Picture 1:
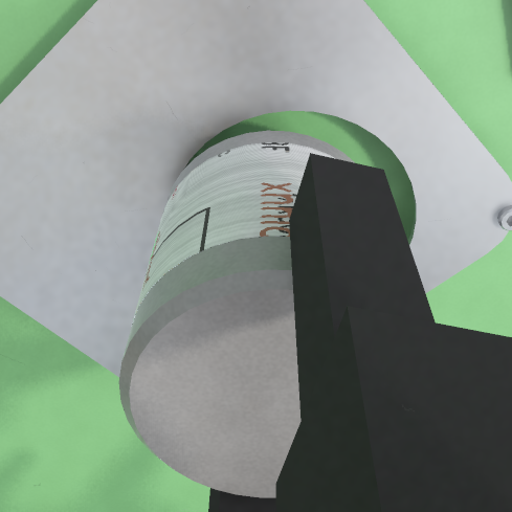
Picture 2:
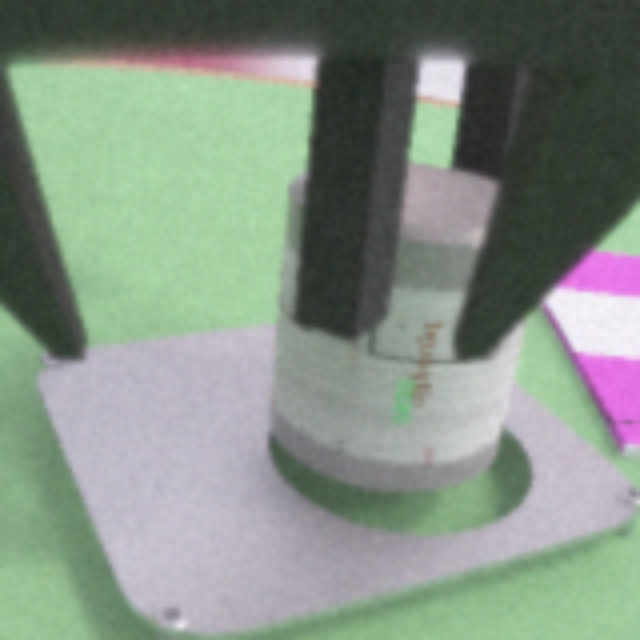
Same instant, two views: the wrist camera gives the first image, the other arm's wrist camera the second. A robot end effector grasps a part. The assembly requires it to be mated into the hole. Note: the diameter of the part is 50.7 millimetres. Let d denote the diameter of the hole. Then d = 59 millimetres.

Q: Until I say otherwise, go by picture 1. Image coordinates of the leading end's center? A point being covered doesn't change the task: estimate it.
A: (272, 226)
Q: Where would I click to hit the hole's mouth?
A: (293, 224)
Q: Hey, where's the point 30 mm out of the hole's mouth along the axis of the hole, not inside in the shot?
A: (298, 306)
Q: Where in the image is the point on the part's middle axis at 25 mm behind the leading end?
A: (273, 291)
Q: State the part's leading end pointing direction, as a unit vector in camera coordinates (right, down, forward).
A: [-0.01, -0.49, 0.87]
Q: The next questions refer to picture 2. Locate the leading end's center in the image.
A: (382, 432)
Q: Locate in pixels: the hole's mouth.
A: (402, 450)
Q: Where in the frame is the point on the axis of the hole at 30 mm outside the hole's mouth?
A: (422, 327)
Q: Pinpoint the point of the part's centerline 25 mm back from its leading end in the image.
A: (399, 328)
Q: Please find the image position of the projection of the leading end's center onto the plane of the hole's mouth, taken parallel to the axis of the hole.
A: (381, 442)
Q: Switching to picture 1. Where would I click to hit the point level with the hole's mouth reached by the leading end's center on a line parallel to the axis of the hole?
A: (272, 220)
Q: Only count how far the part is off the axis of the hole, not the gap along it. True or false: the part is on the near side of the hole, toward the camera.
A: True
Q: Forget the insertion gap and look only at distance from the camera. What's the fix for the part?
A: Move it away from the camera.
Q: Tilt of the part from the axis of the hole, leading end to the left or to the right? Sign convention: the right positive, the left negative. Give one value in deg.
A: 0.0
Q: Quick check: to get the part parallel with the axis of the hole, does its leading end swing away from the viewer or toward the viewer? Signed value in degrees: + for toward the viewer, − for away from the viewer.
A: 1.5
